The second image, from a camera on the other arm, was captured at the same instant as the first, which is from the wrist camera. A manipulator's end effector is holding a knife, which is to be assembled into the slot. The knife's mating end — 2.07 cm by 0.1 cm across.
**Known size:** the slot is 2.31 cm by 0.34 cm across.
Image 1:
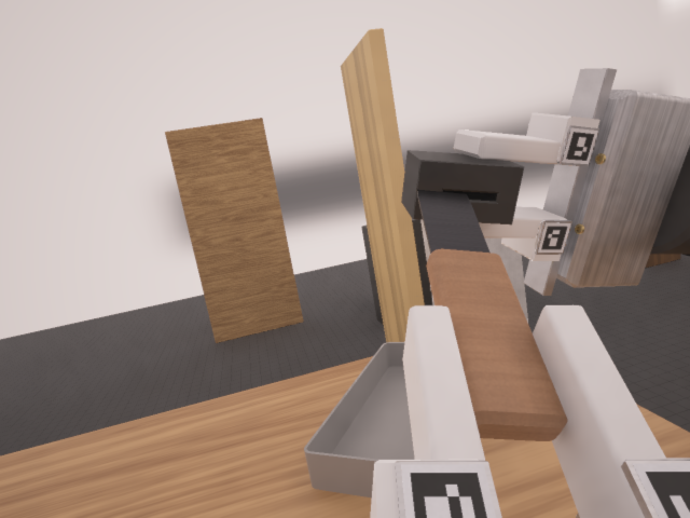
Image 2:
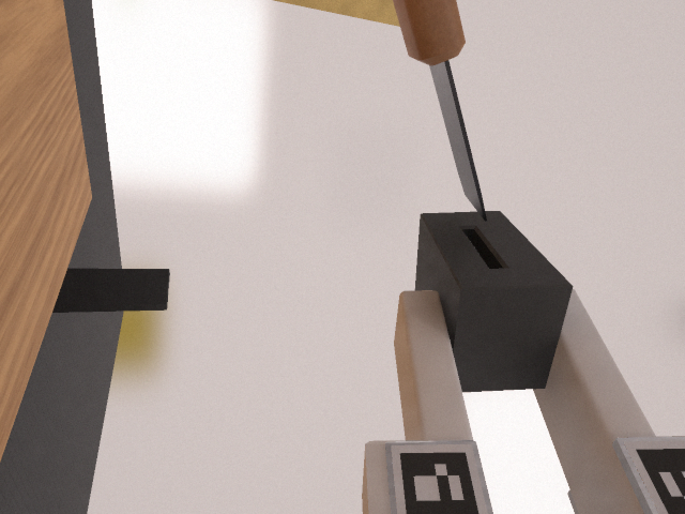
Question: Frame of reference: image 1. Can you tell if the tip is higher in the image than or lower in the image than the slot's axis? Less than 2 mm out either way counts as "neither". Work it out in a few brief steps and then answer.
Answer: Tip at (441, 192), slot at (470, 196)
Gap along the axis ≈ 5.1 mm
Pushed straight in, it lands at (438, 189)
Its miss has a component of 6.9 px up in the image
Scale that way ≈ 2.4 px/mm
Offset = 6.9 / 2.4 = 2.9 mm
Answer: higher

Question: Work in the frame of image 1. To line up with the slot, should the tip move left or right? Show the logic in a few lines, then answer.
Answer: Tip at (441, 192), slot at (470, 196)
Gap along the axis ≈ 5.1 mm
Pushed straight in, it lands at (438, 189)
Its miss has a component of 32.1 px left
Scale that way ≈ 2.39 px/mm
Offset = 32.1 / 2.39 = 13.4 mm
Answer: right

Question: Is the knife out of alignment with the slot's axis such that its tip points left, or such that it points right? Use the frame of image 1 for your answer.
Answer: right

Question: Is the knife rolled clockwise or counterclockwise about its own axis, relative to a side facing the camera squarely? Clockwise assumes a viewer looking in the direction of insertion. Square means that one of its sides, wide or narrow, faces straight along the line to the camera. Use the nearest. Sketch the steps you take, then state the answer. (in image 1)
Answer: Across its tip, its midline runs from (417, 190) to (466, 194)
Square to the camera, that would run from (417, 200) to (466, 184)
So it's rolled about 28° clockwise
Answer: clockwise

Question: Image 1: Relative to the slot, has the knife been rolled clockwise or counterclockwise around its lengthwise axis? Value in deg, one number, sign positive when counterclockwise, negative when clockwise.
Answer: -2

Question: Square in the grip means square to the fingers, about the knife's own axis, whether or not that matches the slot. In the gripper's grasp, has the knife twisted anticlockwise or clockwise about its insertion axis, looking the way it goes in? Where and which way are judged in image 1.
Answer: Clockwise

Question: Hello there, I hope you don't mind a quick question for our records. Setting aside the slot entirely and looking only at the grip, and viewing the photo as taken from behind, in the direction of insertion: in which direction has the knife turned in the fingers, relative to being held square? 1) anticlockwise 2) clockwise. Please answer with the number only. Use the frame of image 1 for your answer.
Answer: 2

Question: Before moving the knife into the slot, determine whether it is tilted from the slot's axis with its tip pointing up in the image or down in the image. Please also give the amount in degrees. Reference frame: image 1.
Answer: 20° up

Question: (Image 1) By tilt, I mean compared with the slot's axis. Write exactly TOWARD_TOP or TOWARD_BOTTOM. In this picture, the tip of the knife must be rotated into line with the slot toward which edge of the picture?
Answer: TOWARD_BOTTOM

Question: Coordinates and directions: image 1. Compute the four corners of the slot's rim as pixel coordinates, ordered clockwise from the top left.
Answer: (443, 190), (498, 193), (496, 201), (442, 198)

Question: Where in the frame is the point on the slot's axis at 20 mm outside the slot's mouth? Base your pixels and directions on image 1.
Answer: (486, 208)

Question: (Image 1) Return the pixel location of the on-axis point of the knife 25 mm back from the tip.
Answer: (453, 230)

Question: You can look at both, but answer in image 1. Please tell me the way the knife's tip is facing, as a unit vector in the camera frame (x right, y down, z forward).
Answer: [0.00, -0.65, 0.76]

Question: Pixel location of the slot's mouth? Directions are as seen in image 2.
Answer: (481, 244)

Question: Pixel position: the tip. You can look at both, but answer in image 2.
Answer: (475, 206)

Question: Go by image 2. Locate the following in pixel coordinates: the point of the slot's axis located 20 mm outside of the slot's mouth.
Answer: (492, 169)

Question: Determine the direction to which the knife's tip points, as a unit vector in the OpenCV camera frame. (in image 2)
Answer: [0.36, 0.83, 0.44]

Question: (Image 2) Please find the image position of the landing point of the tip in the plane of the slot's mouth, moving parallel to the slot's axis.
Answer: (472, 223)
